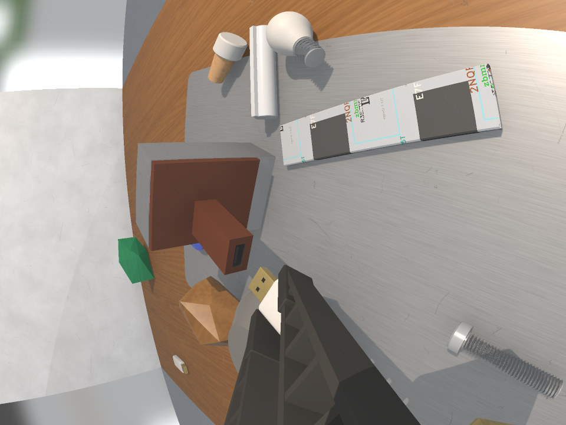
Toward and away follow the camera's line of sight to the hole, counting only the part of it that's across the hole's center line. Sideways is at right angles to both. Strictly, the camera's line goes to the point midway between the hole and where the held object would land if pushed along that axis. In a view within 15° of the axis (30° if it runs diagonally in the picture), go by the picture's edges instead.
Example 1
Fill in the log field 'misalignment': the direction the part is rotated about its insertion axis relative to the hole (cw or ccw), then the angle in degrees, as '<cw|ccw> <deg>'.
cw 21
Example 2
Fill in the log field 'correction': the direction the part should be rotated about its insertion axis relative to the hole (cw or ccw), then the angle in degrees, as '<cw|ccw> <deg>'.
ccw 21
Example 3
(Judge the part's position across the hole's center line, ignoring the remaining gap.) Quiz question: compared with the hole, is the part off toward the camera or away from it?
Away from it
